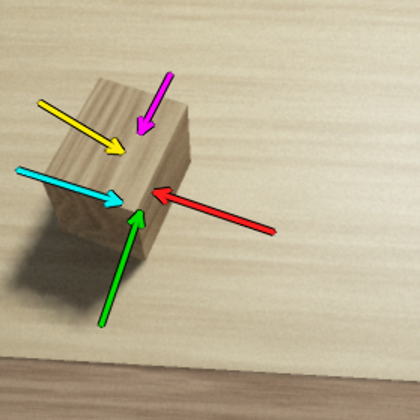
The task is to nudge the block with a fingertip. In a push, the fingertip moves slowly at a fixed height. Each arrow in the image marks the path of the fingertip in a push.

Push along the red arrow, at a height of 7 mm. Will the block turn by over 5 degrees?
No
